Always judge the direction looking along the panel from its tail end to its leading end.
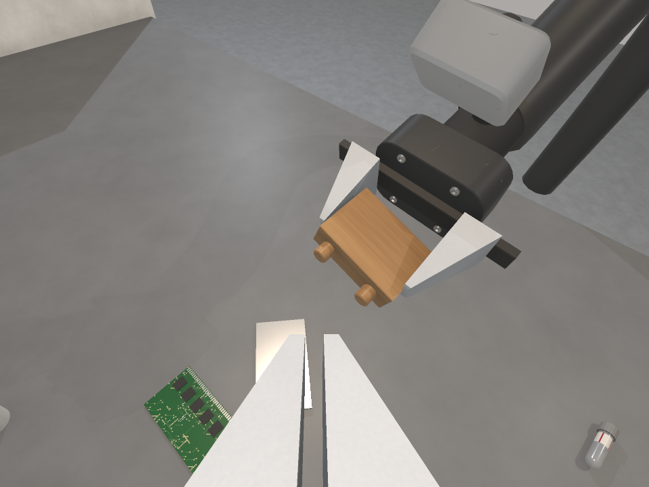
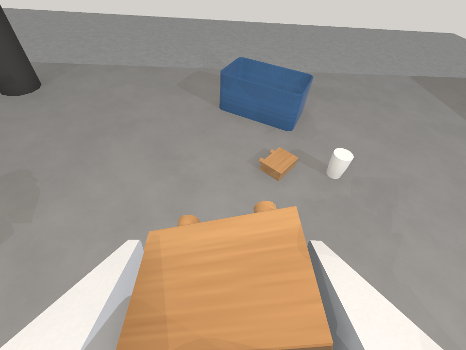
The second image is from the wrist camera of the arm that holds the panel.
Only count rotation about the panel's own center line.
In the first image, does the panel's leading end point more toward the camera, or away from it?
toward

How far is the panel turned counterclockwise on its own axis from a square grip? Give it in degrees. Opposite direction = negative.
16.2

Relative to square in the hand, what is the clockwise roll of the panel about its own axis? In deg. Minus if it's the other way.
-16.2
